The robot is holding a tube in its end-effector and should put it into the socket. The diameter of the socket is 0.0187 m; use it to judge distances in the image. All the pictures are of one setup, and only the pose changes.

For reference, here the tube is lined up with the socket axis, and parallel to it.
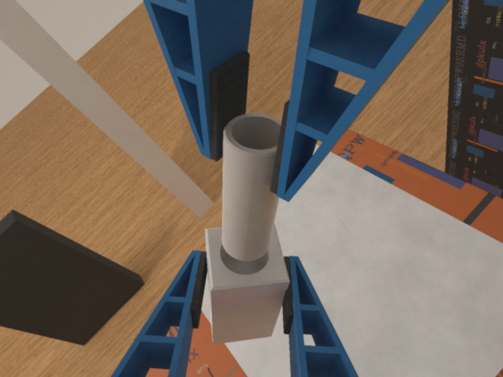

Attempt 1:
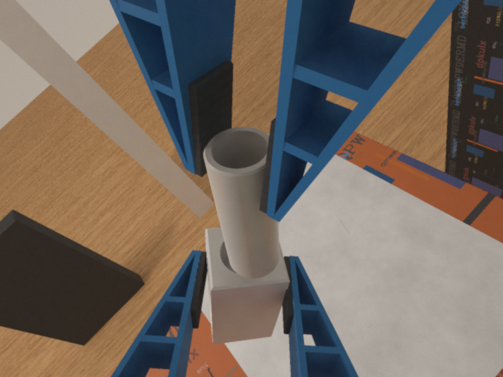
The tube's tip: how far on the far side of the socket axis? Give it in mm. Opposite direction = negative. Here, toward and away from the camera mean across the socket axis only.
-6.7
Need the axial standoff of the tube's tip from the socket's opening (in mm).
9.8 mm

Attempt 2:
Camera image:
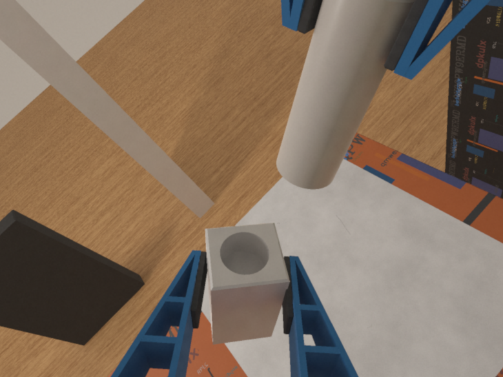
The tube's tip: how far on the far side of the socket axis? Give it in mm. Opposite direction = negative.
+6.1
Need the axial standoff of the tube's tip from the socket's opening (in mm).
42.6 mm
